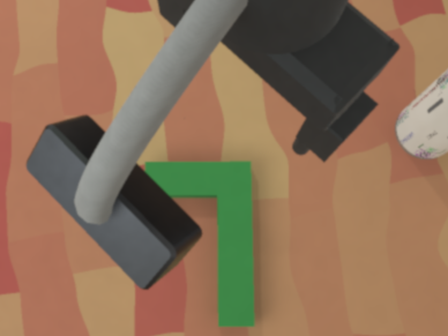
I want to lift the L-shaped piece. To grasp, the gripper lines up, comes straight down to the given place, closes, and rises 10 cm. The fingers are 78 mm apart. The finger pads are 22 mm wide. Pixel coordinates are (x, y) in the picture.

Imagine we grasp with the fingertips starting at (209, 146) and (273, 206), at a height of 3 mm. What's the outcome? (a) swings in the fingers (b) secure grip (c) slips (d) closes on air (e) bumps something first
c
